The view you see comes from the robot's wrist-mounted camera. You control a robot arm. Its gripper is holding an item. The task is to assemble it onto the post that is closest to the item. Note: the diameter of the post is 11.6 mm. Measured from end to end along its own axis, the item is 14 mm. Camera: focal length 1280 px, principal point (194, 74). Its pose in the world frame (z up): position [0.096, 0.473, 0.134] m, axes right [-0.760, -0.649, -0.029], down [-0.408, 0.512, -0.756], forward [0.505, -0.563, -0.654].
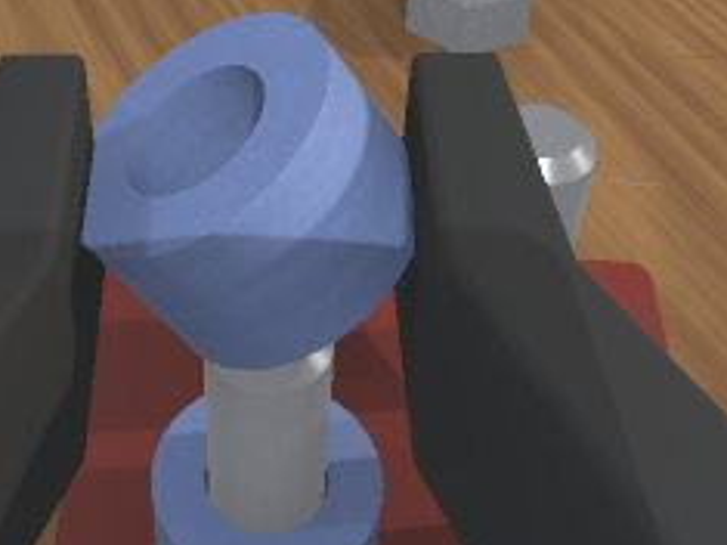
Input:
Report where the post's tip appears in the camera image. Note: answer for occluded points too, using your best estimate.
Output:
(268, 325)
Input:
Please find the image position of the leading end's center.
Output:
(297, 244)
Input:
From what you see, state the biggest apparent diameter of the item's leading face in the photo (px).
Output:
294 px
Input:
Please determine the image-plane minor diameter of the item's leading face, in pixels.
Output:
186 px
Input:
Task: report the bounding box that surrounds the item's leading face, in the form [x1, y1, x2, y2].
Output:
[177, 131, 428, 372]
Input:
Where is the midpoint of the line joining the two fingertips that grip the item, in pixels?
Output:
(247, 166)
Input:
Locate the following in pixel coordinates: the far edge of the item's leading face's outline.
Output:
(299, 143)
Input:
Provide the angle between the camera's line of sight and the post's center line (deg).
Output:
38 deg
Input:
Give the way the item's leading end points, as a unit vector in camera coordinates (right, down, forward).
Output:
[0.57, 0.65, 0.50]
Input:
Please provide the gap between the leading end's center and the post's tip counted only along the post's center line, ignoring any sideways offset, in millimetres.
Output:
13.8 mm
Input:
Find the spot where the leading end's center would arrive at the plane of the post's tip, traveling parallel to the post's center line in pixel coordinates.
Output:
(293, 351)
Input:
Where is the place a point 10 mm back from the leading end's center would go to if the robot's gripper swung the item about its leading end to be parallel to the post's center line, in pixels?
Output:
(300, 153)
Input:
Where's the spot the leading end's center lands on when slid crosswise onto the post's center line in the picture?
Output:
(270, 218)
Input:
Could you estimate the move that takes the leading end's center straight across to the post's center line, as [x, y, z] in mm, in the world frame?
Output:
[3.4, -0.8, 0.0]
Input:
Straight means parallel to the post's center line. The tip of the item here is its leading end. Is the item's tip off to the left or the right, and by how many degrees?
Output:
The right, 33°
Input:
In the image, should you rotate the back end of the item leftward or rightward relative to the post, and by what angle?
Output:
Rightward, 33°
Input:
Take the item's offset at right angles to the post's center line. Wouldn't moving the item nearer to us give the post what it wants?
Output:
No
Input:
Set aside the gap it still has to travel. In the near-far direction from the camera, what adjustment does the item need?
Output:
Move it farther from the camera.
